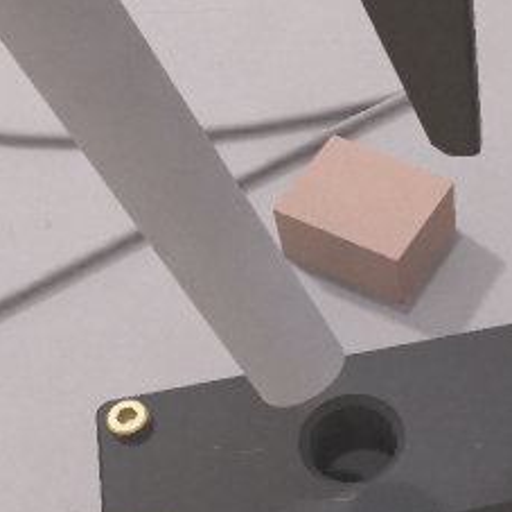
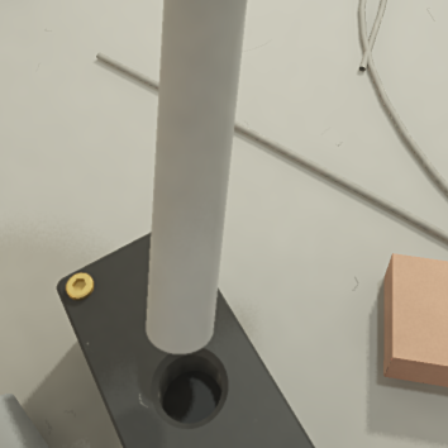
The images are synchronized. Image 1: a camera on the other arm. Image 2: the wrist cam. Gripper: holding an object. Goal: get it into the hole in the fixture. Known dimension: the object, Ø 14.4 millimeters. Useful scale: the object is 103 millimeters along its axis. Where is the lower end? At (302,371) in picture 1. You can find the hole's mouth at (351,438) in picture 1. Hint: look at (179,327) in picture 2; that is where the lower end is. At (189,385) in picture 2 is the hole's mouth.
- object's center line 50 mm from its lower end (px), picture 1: (118,102)
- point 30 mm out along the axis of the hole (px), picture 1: (331,336)
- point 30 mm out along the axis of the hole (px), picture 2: (180,335)
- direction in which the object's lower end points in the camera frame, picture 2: [-0.10, 0.93, 0.36]
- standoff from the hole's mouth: 19.7 mm
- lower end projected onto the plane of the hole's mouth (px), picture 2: (186,360)
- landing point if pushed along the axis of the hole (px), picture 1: (317,435)
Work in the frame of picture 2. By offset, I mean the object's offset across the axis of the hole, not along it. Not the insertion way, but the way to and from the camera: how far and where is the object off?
5.8 mm too far from the camera
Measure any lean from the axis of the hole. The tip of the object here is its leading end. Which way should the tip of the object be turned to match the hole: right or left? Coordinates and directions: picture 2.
Right
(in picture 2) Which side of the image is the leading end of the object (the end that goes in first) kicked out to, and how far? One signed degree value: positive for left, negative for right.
12°
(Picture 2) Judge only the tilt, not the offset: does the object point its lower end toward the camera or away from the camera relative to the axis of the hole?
toward
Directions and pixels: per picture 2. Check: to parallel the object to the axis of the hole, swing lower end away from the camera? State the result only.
yes
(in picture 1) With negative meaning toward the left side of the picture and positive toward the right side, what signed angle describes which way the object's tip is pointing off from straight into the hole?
+17°
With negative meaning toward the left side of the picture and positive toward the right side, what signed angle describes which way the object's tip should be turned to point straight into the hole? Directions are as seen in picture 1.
-17°
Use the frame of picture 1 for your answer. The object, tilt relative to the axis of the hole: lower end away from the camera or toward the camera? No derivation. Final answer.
toward
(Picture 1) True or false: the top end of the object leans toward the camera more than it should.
False
